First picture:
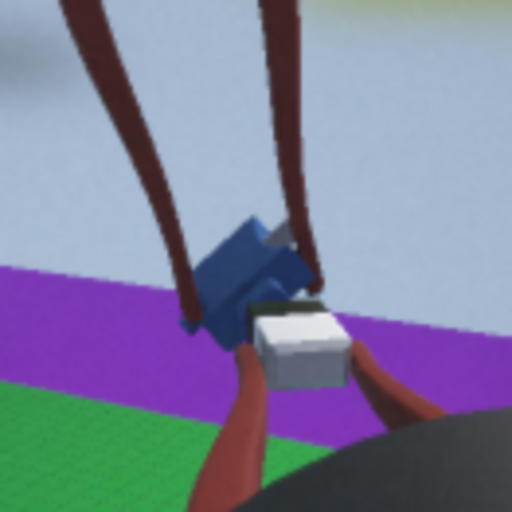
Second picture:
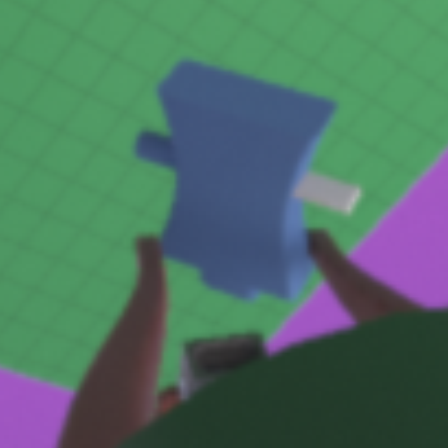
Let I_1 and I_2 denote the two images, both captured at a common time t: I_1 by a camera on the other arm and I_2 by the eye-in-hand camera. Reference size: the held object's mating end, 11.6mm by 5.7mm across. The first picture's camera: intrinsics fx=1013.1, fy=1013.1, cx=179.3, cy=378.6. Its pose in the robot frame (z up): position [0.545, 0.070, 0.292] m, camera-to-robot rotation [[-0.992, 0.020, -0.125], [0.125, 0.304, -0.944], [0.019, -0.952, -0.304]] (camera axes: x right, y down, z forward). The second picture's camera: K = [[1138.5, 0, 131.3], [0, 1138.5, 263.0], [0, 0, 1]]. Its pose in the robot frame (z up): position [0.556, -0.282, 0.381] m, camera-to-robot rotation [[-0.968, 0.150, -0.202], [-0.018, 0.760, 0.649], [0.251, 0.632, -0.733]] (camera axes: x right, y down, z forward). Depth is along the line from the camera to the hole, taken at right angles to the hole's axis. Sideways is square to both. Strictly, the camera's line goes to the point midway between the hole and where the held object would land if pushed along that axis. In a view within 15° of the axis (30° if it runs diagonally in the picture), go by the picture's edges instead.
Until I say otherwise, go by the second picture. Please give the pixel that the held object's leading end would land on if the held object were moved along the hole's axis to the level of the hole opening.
(222, 345)
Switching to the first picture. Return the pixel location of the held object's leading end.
(264, 307)
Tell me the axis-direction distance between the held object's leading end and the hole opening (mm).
17.0
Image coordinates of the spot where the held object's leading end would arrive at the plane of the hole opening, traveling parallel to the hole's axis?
(280, 334)
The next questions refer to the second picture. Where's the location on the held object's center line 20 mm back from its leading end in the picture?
(238, 199)
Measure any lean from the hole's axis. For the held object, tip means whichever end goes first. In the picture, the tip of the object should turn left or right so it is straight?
left
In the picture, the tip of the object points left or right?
right
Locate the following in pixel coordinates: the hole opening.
(228, 355)
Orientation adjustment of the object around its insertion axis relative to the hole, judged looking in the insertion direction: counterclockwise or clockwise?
counterclockwise
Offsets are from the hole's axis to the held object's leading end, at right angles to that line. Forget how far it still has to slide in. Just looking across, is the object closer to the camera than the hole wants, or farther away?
farther away
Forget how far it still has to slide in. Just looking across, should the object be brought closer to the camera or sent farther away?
closer
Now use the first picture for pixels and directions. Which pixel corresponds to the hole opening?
(283, 323)
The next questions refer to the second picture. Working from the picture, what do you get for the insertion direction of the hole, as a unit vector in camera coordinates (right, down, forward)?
[-0.04, 0.69, 0.72]
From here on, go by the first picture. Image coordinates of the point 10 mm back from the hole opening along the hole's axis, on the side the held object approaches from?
(273, 306)
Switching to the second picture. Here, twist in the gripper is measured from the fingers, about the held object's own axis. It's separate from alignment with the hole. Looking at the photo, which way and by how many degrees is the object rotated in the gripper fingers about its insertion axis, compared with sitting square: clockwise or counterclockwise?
clockwise, 31°
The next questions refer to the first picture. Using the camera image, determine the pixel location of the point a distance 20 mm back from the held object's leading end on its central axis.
(245, 284)
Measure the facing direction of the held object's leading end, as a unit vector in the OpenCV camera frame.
[0.16, 0.35, -0.92]
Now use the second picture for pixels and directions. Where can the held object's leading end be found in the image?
(231, 284)
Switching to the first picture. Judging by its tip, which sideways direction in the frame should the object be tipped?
Left
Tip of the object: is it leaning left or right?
Right.
